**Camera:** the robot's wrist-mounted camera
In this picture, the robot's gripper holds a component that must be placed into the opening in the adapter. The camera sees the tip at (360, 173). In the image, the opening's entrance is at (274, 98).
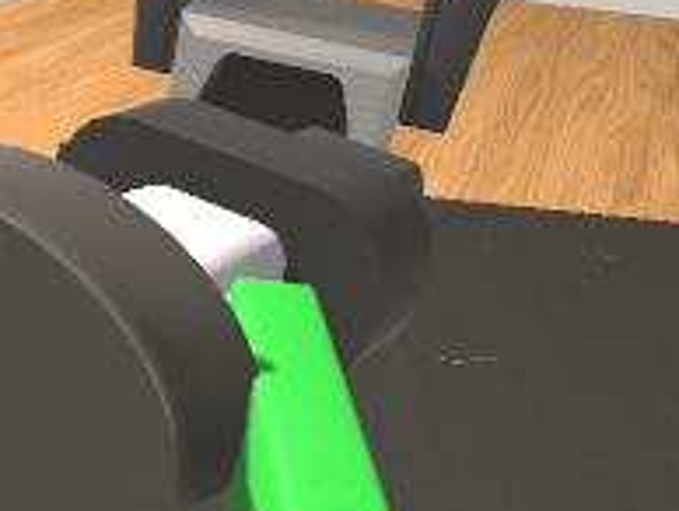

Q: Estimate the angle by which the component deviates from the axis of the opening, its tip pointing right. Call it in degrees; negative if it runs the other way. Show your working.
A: Tip at (360, 173)
50 mm back along its center line: (118, 286)
If it were straight, that would be at (312, 355)
The difference has a component of 207.4 px left
At about 11.24 px/mm, that's 207.4 / 11.24 = 18.5 mm
Its tail end leans asin(18.5 / 50) = 22° that way, so its tip points right
Answer: +22
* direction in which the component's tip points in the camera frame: [0.57, -0.27, 0.78]
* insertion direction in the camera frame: [0.23, -0.39, 0.89]
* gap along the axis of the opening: 27.1 mm
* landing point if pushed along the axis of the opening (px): (376, 110)
